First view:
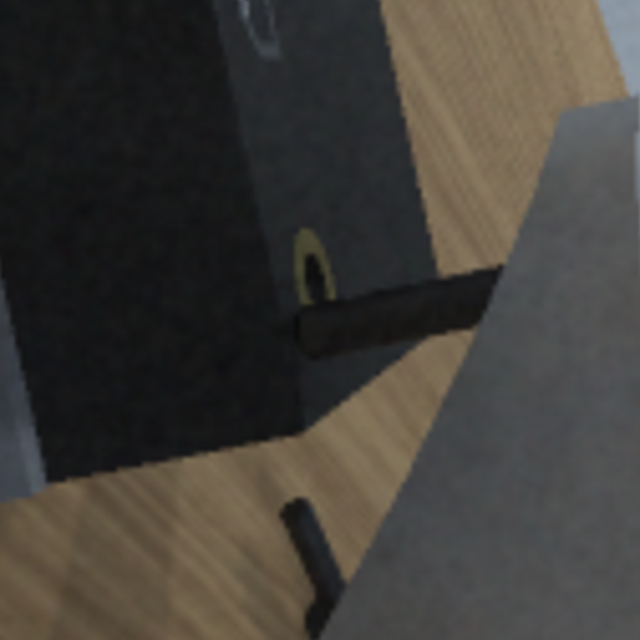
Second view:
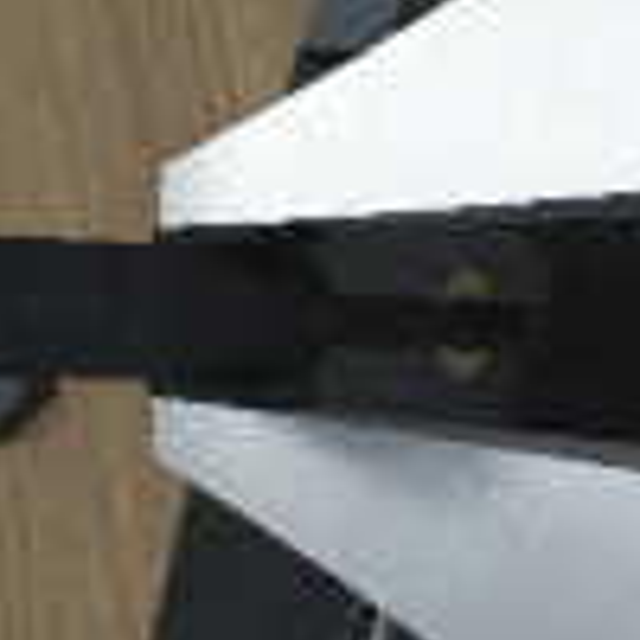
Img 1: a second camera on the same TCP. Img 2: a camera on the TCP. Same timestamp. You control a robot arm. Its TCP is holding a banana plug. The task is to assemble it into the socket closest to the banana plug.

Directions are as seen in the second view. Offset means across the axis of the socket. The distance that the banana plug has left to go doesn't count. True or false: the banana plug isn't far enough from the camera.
True
